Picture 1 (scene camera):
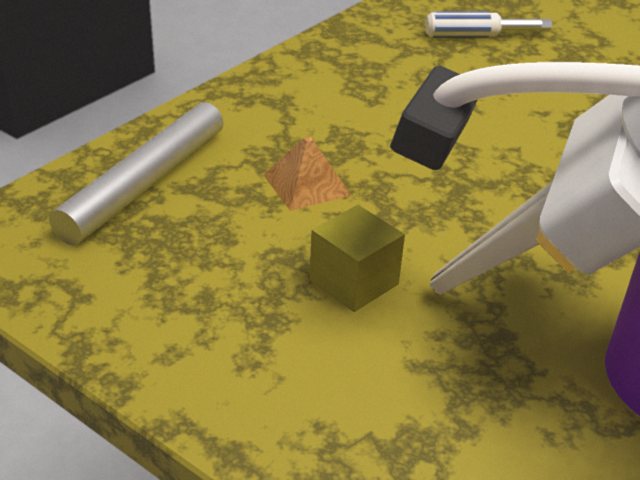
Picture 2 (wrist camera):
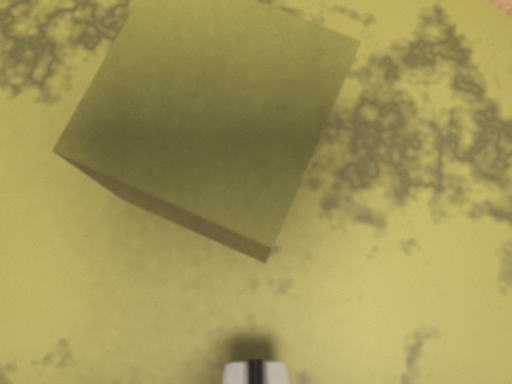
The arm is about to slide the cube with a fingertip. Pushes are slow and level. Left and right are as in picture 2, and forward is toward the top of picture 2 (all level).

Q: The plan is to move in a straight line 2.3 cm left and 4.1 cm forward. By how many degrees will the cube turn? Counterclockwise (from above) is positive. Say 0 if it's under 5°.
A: -23

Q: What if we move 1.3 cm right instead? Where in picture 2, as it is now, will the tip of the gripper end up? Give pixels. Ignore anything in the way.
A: (320, 374)

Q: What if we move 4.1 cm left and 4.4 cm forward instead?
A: (68, 160)
